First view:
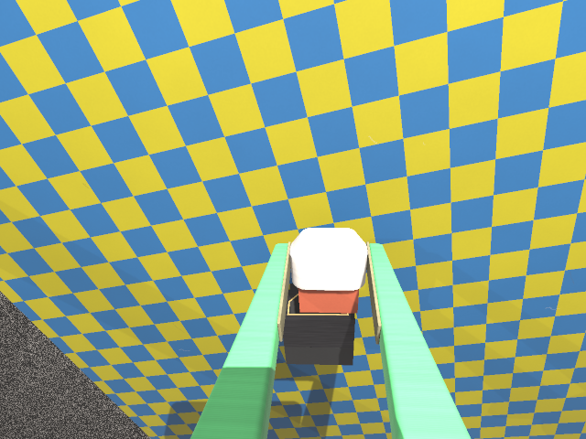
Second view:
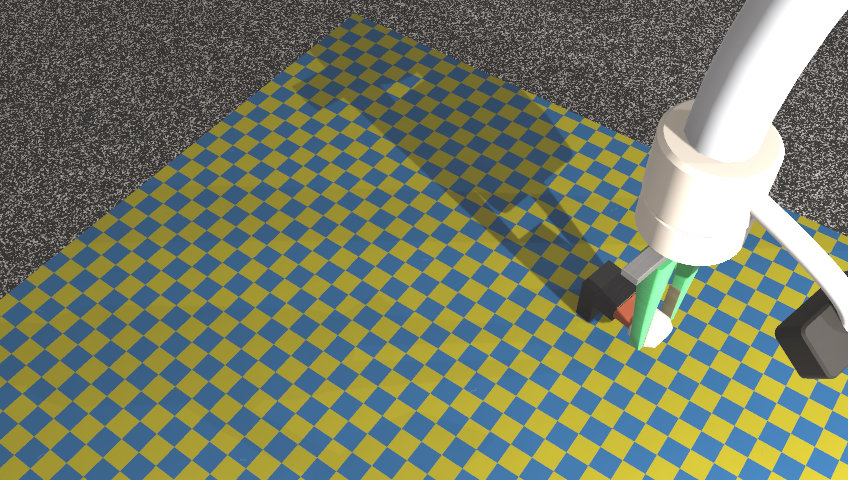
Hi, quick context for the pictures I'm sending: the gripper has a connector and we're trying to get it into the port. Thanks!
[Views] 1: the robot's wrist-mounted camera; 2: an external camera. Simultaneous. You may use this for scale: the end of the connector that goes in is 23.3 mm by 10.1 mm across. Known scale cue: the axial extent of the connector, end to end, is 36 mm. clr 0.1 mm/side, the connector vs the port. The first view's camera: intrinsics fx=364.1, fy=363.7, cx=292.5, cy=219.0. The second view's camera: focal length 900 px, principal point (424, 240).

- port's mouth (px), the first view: (317, 304)
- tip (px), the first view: (328, 303)
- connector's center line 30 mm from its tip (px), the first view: (328, 248)
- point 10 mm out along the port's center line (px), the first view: (317, 287)
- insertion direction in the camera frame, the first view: [0.06, 0.81, 0.58]
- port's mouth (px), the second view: (627, 302)
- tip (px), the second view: (623, 306)
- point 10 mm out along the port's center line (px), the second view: (638, 311)
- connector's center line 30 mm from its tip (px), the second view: (657, 332)
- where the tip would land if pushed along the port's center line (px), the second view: (623, 306)
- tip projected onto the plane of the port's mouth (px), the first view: (328, 303)
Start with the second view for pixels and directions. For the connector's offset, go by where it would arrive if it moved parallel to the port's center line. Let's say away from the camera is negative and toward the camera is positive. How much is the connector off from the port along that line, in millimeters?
+2.4 mm
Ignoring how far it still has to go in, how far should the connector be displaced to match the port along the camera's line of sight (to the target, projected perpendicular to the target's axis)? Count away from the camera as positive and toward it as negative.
+2.4 mm
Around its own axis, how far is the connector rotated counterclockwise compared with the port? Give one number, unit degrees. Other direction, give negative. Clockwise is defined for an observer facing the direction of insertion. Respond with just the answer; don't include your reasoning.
-1
